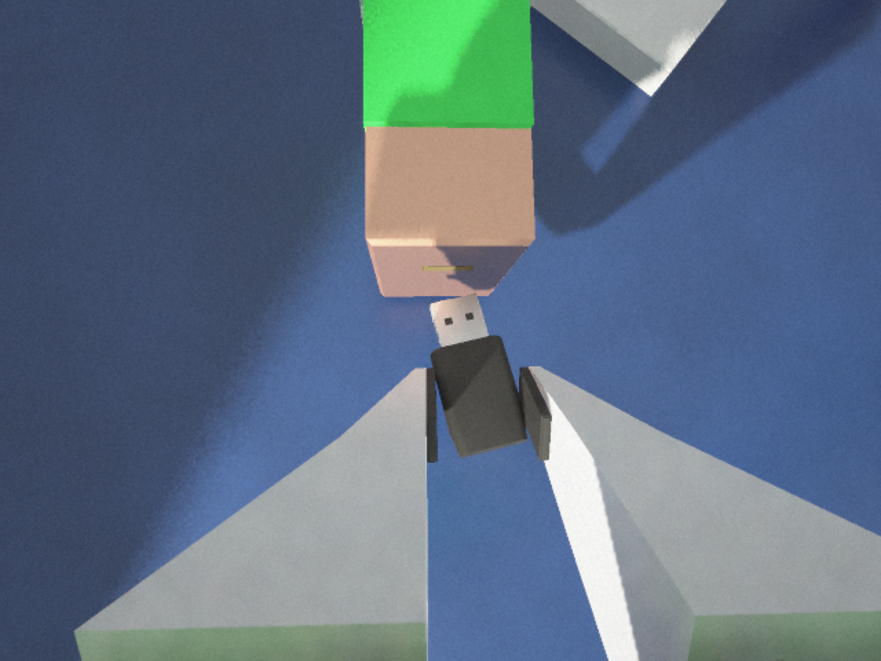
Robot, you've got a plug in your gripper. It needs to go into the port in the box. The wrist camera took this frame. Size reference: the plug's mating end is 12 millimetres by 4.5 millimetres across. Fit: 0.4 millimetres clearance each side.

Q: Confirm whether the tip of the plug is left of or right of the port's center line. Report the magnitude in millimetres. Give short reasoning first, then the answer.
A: Tip at (453, 301), port at (447, 268)
Gap along the axis ≈ 7.7 mm
Pushed straight in, it lands at (452, 271)
Its miss has a component of 4.9 px right
Scale that way ≈ 4.01 px/mm
Offset = 4.9 / 4.01 = 1.2 mm
Final answer: right, 1.2 mm
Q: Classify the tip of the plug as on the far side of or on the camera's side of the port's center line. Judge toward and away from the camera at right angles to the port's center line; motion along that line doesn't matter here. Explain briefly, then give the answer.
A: Tip at (453, 301), port at (447, 268)
Gap along the axis ≈ 7.7 mm
Pushed straight in, it lands at (452, 271)
Its miss has a component of 2.9 px away from the camera
Scale that way ≈ 0.9 px/mm
Offset = 2.9 / 0.9 = 3.2 mm
Final answer: far side
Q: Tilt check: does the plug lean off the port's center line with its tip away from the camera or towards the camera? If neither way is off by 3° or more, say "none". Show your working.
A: If it were straight, the plug would be seen about 80° from end-on
It's seen about 68° from end-on
Its tail end leans 80 - 68 = 12° towards the camera, so its tip points away from the camera
Final answer: away
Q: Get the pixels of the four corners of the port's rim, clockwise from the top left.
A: (422, 265), (474, 265), (472, 270), (421, 270)
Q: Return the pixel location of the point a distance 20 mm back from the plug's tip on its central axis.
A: (473, 376)
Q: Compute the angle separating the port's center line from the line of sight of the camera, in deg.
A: 77°
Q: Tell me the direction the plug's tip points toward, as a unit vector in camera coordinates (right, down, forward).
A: [-0.24, -0.91, 0.33]
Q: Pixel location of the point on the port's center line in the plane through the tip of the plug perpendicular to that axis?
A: (448, 299)
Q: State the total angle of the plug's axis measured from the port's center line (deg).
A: 18°
